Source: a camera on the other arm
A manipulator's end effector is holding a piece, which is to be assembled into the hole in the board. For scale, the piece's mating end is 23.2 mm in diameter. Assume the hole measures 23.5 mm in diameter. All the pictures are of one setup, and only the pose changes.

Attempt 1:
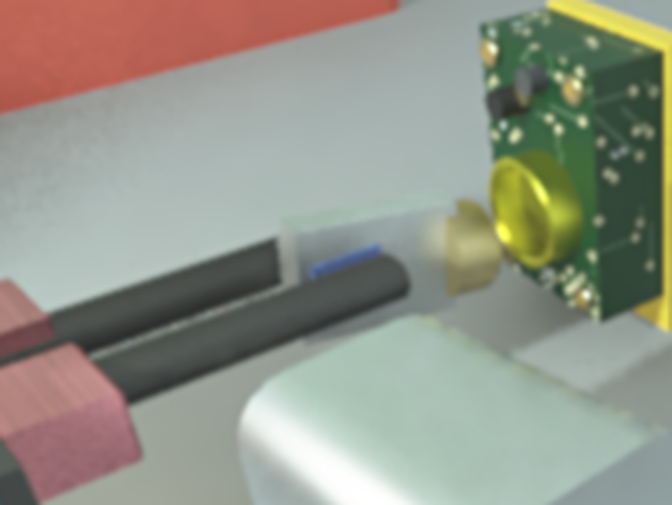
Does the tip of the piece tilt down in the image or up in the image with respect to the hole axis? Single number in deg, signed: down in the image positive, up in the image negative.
6
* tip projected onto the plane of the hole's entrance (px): [511, 230]

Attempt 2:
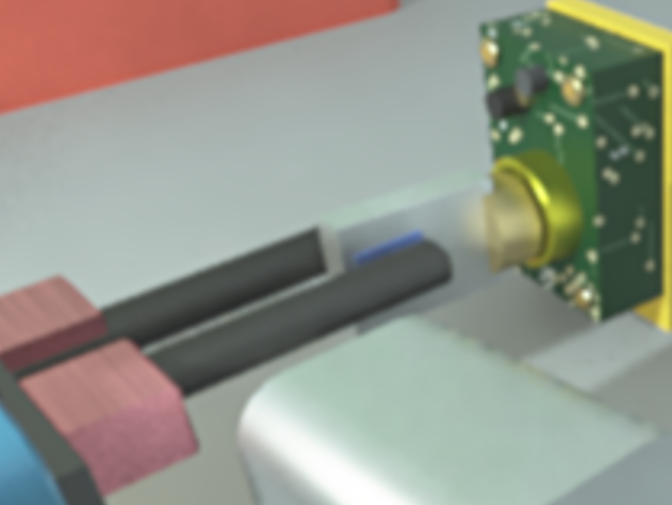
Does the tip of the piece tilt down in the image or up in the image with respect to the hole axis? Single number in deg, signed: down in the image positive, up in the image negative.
0
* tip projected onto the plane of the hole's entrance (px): [518, 214]
